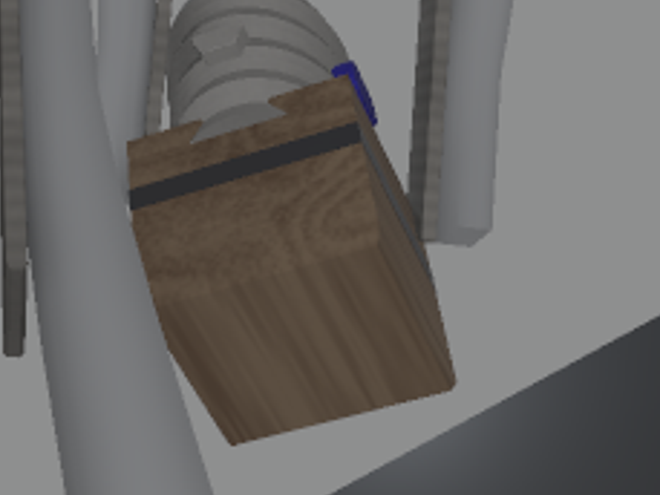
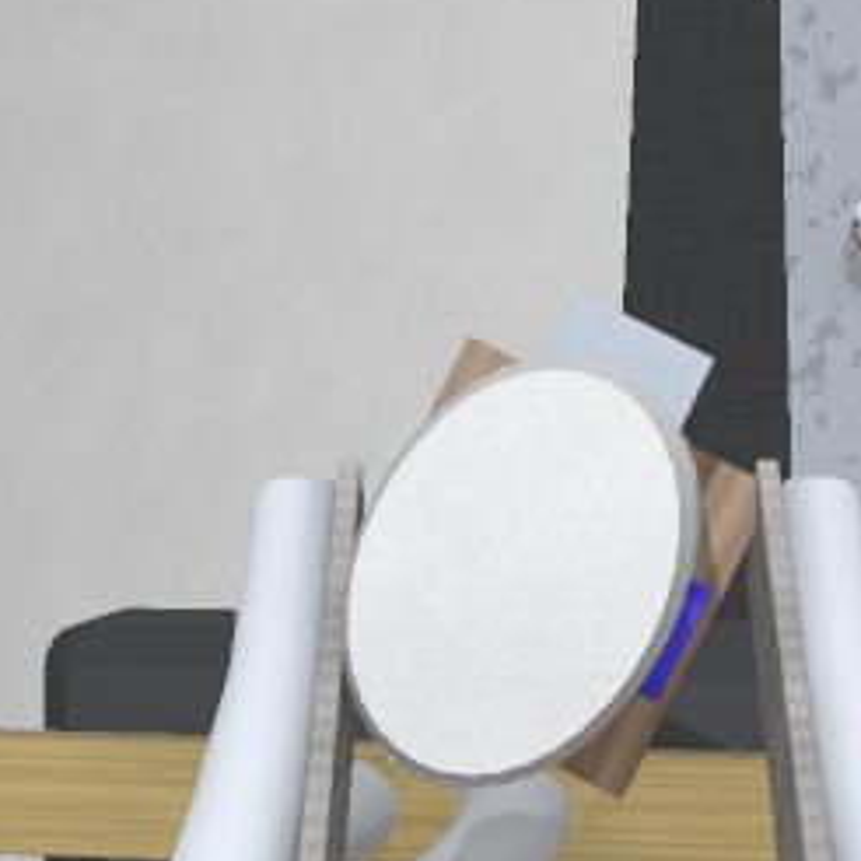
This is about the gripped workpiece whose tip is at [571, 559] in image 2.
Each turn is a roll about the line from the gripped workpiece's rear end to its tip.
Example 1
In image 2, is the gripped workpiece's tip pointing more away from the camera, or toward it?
Away

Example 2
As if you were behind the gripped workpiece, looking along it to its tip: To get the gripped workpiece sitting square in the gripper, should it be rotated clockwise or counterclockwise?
Counterclockwise
